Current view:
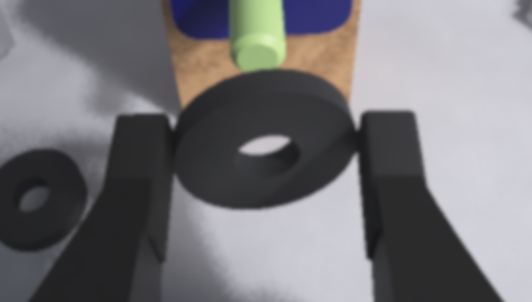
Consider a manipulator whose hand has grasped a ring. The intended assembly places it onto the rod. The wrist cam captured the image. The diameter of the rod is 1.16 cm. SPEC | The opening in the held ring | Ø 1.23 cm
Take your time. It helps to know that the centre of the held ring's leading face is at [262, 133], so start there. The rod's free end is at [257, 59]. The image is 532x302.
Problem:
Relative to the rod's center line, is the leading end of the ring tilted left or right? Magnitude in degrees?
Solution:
7 deg left
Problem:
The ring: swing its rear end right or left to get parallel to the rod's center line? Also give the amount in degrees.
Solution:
7 deg left
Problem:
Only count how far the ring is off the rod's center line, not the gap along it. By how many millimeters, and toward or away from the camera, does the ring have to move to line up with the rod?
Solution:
1.5 mm toward the camera.
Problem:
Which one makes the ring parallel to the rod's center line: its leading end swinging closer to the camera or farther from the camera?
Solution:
closer
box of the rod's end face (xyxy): [237, 44, 278, 73]
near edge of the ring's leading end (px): [258, 68]
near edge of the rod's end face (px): [257, 44]
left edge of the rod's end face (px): [237, 60]
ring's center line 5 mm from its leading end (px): [266, 154]
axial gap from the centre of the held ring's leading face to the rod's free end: 18.4 mm
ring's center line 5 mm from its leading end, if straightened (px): [263, 155]
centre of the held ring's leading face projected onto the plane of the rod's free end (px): [258, 64]
